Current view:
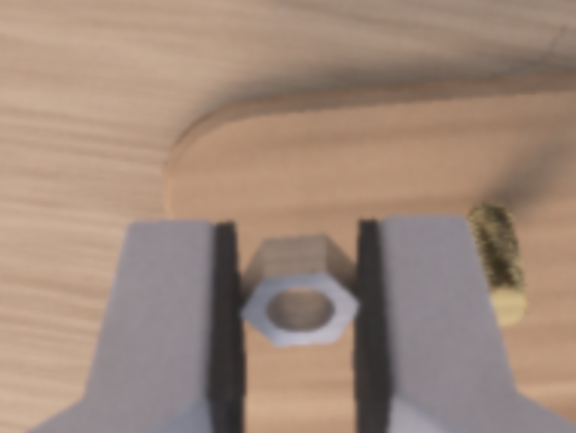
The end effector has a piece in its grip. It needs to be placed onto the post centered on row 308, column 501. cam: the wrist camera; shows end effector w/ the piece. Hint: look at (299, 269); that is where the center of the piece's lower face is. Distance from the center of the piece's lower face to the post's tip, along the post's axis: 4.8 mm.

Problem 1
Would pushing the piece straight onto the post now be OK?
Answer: No. Swing the piece's back end 3.7° toward the camera, pivoting on its leading end. Move the piece 1.95 cm right and 1.20 cm away from the camera. Then slide it straight on.
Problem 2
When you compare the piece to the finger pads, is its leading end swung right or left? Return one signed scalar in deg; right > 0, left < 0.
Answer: 0.0
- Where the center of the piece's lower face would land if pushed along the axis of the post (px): (300, 234)
